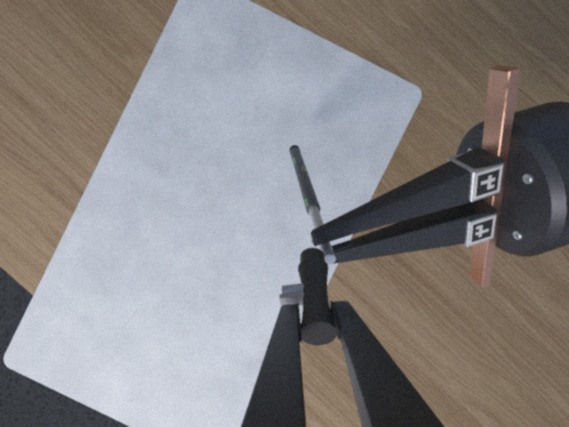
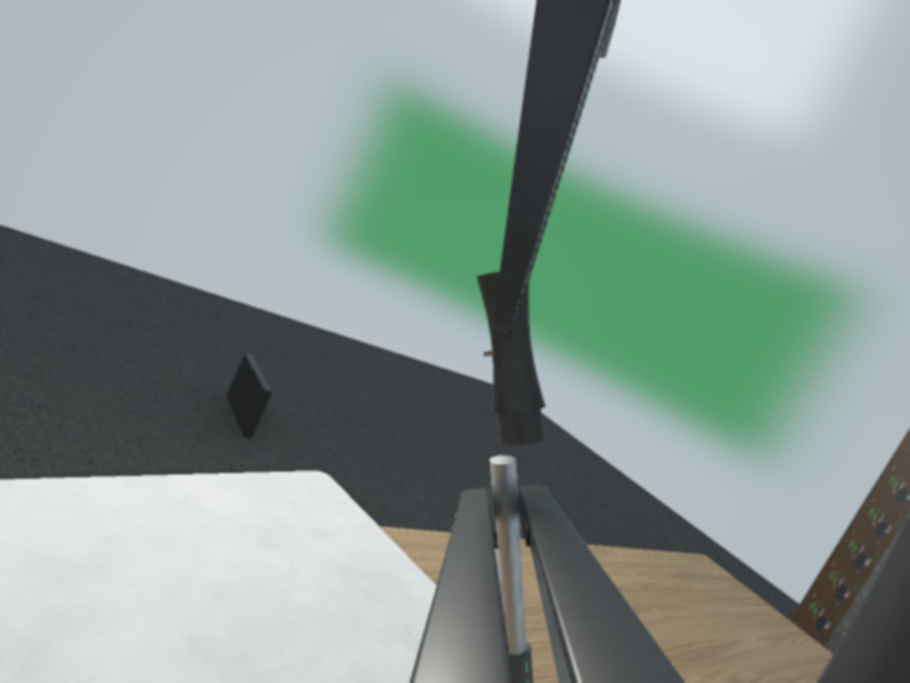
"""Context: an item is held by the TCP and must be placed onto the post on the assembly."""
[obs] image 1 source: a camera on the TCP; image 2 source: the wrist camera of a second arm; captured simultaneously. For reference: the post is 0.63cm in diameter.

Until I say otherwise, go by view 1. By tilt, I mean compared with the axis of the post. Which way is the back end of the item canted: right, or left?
It's canted left.

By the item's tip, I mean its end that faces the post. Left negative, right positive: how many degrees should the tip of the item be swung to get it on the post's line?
-7°

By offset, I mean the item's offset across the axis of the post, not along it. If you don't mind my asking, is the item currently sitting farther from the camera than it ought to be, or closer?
closer

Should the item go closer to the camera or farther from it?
Farther

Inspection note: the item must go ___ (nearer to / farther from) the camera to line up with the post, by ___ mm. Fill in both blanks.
Farther from, 6.5 mm

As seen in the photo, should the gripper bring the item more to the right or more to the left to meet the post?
It should bring it more to the right.

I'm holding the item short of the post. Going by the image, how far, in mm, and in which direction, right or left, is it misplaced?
7.8 mm, left

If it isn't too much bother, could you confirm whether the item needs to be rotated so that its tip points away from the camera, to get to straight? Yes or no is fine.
Yes

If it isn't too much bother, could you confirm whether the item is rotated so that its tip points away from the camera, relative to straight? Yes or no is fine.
No

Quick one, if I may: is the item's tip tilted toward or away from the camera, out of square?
Toward
